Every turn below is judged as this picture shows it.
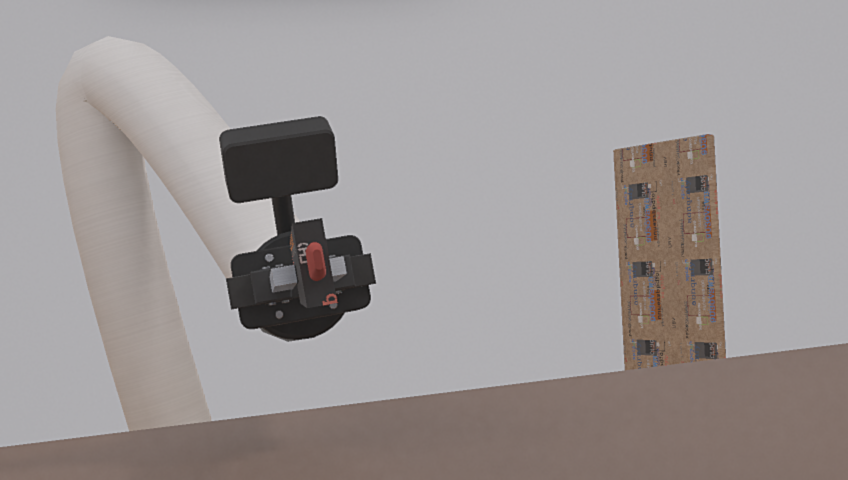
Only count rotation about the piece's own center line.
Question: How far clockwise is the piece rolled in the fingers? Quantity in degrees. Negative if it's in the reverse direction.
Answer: 0
